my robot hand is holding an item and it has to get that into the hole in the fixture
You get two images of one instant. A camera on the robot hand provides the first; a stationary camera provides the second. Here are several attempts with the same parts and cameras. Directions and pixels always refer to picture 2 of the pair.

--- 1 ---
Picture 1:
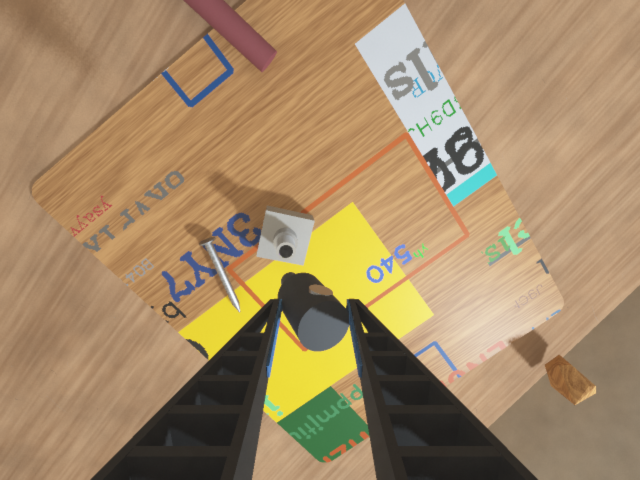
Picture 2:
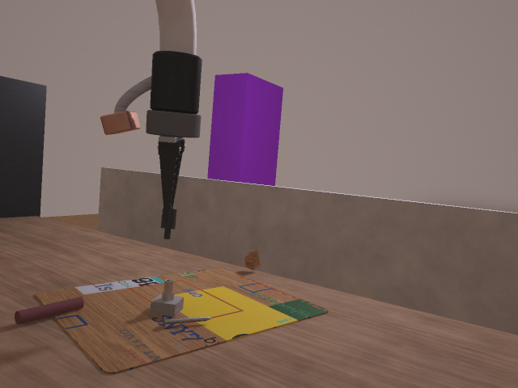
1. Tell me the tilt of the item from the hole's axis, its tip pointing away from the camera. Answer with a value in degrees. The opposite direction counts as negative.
-16

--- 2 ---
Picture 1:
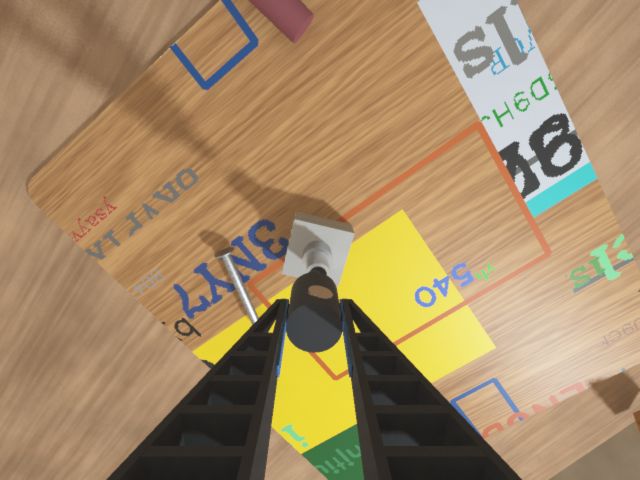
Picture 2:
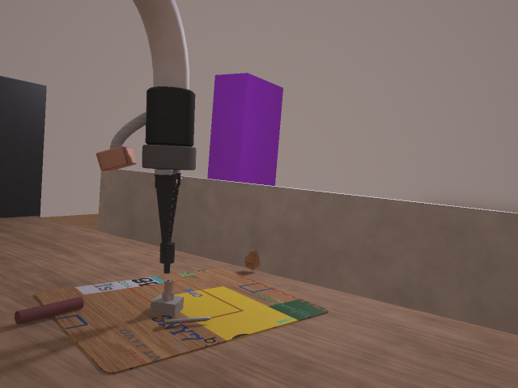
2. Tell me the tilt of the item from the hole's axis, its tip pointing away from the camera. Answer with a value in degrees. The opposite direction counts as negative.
0

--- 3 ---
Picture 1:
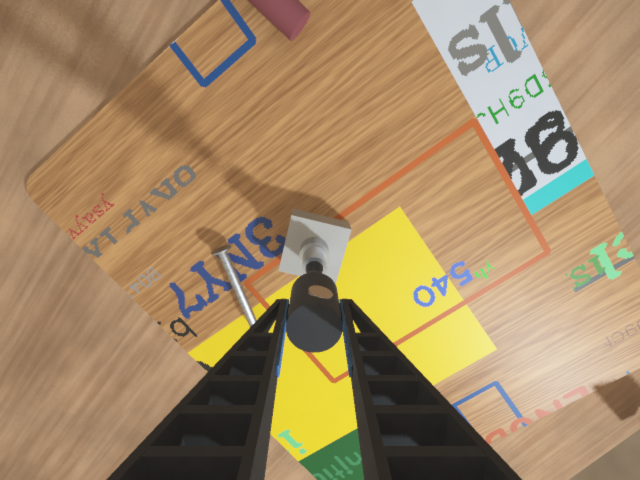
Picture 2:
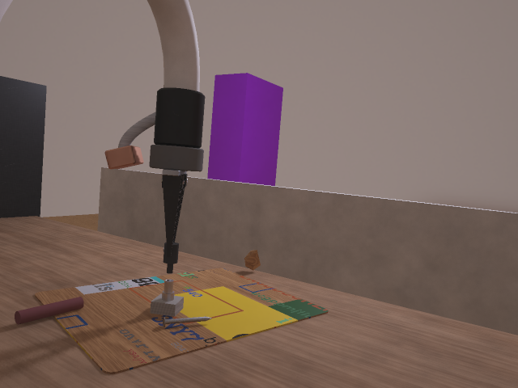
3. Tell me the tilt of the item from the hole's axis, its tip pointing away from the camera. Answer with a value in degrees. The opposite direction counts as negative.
0

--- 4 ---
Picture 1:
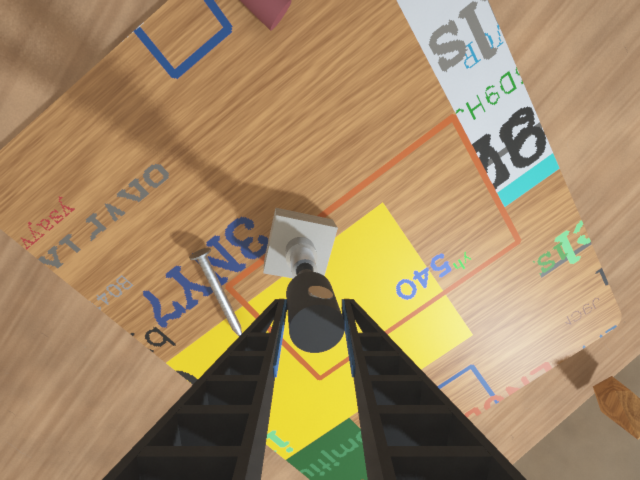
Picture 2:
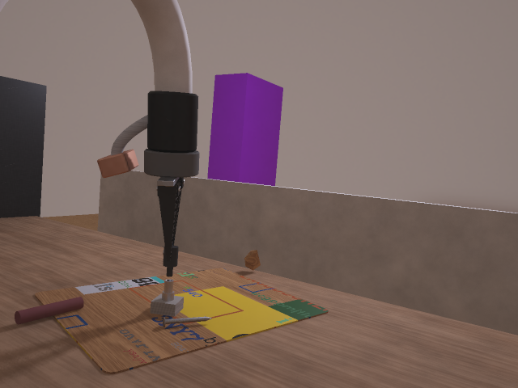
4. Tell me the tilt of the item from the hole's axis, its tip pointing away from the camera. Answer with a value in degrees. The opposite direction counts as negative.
0

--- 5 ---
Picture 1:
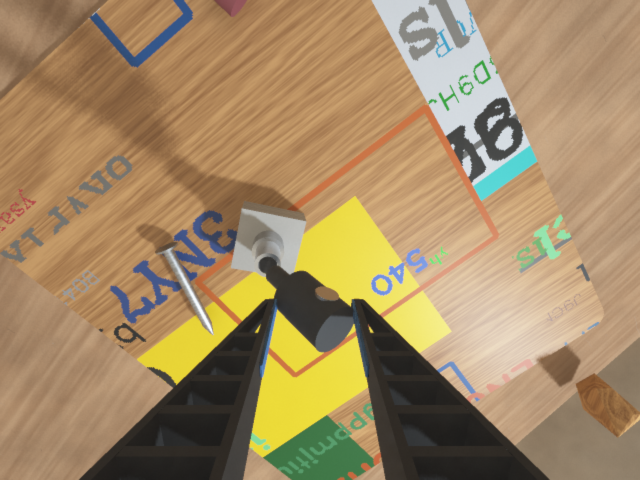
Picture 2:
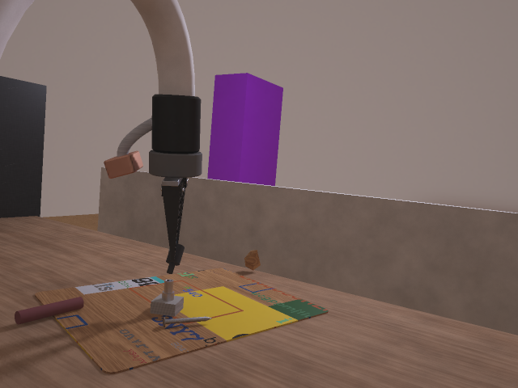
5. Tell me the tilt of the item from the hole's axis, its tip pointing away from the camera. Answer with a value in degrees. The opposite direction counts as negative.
-32

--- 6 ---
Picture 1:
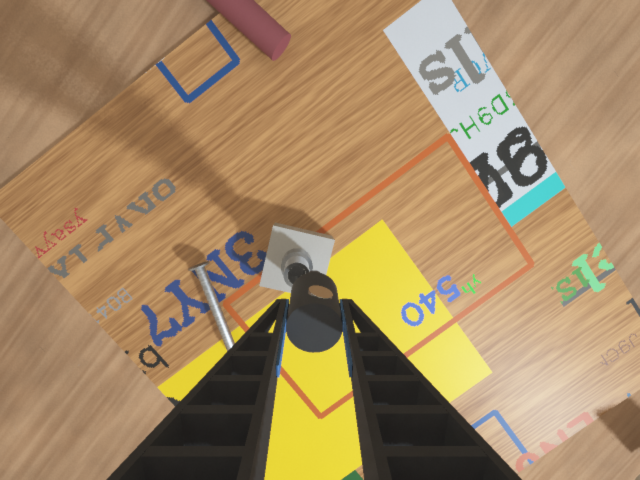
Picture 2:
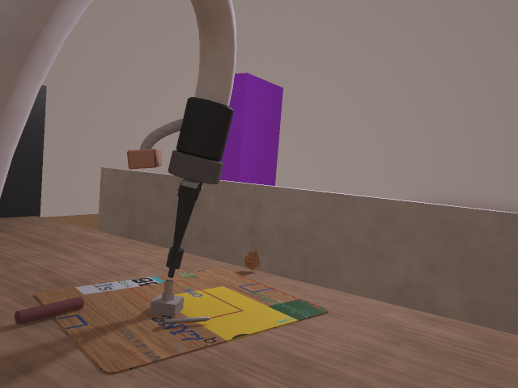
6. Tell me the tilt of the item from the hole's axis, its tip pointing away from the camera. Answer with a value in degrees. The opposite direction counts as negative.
4
